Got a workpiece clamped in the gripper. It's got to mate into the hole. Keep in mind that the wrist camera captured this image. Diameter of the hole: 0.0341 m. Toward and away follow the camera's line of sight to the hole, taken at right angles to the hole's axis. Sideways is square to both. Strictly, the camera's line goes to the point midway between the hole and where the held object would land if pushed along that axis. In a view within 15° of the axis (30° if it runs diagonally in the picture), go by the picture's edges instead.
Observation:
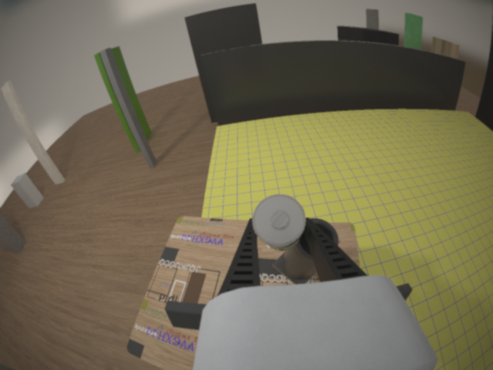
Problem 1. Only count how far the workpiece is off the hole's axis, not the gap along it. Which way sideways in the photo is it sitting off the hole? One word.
left

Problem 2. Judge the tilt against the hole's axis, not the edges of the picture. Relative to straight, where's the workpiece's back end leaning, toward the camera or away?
It's leaning toward the camera.

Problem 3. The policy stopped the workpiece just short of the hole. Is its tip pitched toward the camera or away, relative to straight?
Its tip is pitched away from the camera.

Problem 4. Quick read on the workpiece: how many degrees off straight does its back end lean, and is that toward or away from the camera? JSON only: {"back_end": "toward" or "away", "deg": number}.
{"back_end": "toward", "deg": 20}
